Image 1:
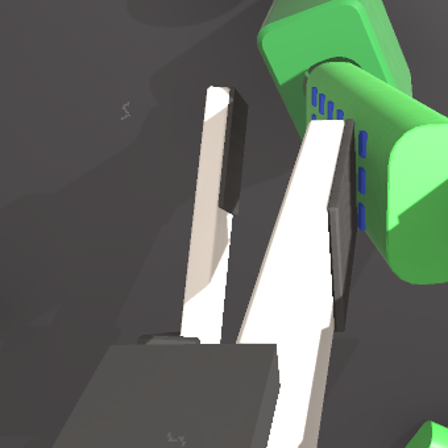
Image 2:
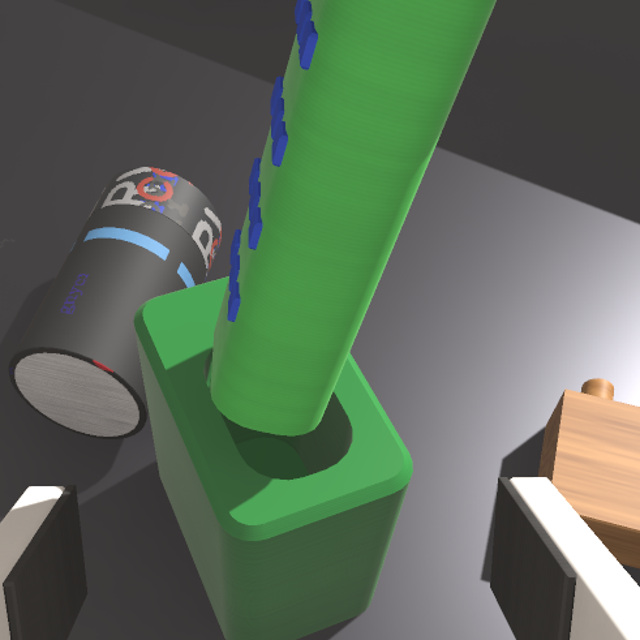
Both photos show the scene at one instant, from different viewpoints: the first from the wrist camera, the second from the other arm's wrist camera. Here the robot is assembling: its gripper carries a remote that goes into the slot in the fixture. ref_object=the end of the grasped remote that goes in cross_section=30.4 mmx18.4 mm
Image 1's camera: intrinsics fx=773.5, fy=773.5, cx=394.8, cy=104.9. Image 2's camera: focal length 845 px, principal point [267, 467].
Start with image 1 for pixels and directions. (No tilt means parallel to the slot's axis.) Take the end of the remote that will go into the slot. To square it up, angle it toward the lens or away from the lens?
Toward the lens
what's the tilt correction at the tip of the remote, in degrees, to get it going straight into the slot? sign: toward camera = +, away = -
+16°
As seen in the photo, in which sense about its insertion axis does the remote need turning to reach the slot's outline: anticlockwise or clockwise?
anticlockwise
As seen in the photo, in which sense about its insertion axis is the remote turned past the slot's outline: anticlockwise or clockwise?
clockwise
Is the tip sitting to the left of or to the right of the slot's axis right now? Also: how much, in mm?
Left, 2.1 mm
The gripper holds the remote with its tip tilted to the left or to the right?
The tip is tilted to the left.
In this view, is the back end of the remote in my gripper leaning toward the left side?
No
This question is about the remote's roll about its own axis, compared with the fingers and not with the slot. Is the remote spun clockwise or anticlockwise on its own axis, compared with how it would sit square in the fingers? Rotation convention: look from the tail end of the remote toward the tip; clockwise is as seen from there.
Clockwise
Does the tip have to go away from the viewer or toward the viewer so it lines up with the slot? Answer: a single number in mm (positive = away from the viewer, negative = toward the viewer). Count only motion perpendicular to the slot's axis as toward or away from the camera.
+0.5
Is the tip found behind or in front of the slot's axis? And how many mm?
In front, 0.5 mm
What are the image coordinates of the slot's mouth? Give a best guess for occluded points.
[343, 105]
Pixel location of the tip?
[336, 111]
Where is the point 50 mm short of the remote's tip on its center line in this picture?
[375, 149]
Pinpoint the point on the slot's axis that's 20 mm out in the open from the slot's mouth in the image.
[340, 133]
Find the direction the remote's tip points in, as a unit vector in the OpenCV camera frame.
[-0.26, -0.17, 0.95]
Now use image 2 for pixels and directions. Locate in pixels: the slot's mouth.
[276, 399]
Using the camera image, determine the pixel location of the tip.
[265, 372]
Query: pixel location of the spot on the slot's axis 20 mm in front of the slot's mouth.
[280, 321]
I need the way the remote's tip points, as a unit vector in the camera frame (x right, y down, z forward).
[-0.26, 0.69, 0.67]
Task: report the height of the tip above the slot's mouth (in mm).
6.6 mm
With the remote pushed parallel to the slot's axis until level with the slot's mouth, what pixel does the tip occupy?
[265, 396]
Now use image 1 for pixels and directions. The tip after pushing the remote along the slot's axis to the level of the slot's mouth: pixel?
[337, 103]
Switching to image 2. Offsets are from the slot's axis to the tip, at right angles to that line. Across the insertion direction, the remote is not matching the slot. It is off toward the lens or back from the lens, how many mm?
Back from the lens, 0.6 mm.
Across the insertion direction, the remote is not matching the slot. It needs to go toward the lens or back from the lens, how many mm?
Toward the lens, 0.6 mm.
